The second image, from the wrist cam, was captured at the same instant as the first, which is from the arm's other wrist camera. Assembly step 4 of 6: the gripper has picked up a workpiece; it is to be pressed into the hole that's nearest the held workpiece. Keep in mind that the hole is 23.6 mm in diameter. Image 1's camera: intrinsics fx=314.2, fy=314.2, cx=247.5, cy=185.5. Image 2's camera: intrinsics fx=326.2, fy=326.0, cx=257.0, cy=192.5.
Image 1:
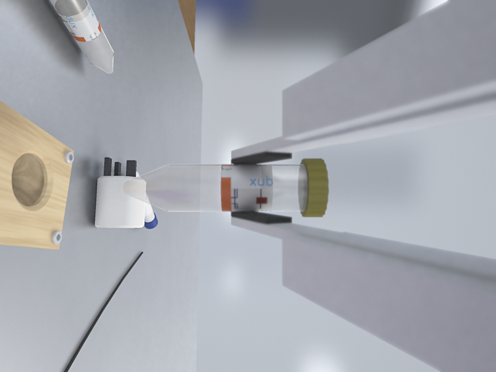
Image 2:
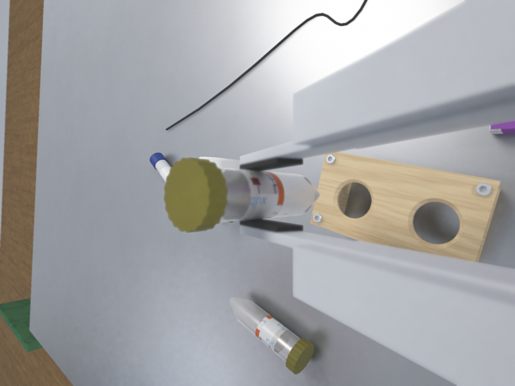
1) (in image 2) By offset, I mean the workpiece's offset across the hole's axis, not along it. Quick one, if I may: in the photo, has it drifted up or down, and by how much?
Up, 3.2 mm

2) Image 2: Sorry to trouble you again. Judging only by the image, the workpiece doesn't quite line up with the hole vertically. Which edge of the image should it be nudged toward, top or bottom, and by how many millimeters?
Bottom, 3.2 mm

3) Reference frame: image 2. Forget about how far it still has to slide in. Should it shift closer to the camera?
Yes

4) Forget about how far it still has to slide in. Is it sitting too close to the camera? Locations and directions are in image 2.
No

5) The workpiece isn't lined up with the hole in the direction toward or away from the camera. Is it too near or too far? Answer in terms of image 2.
Too far
